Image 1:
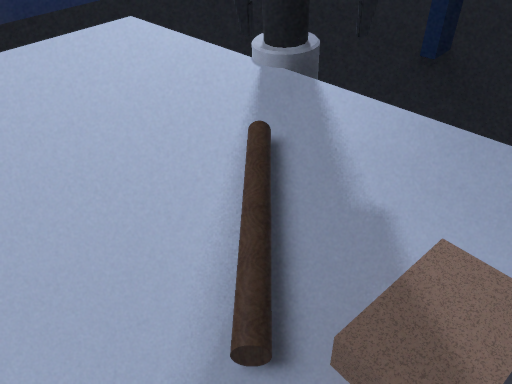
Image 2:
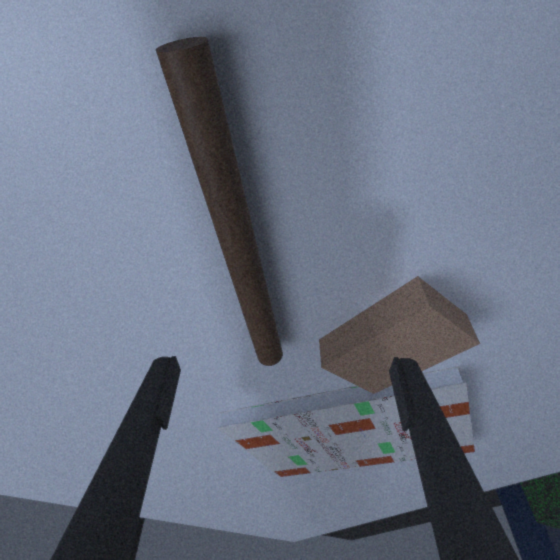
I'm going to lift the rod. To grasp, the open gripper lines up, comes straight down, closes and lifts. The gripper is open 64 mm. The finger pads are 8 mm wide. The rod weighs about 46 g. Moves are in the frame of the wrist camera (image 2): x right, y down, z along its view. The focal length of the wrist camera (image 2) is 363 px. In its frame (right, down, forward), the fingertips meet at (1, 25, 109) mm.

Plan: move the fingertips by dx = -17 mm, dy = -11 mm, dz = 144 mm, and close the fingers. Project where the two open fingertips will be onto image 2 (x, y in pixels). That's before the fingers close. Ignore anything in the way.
(211, 299) and (302, 299)

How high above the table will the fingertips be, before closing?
8 mm

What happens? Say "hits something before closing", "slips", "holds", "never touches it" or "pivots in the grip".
holds

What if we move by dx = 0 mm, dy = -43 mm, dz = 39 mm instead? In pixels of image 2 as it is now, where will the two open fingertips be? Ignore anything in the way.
(205, 235) and (361, 235)

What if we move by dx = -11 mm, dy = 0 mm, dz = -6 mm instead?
(134, 367) and (359, 368)

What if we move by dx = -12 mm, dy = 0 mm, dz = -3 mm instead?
(134, 364) and (351, 365)

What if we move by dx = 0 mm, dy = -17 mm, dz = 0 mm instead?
(178, 305) and (390, 305)

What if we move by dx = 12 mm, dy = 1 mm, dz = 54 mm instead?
(238, 338) and (380, 338)

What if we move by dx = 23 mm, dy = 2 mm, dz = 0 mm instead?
(256, 367) and (468, 369)

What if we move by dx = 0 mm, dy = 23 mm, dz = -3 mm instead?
(175, 443) and (394, 445)

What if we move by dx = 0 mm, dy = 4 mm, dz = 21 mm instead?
(195, 361) and (372, 362)
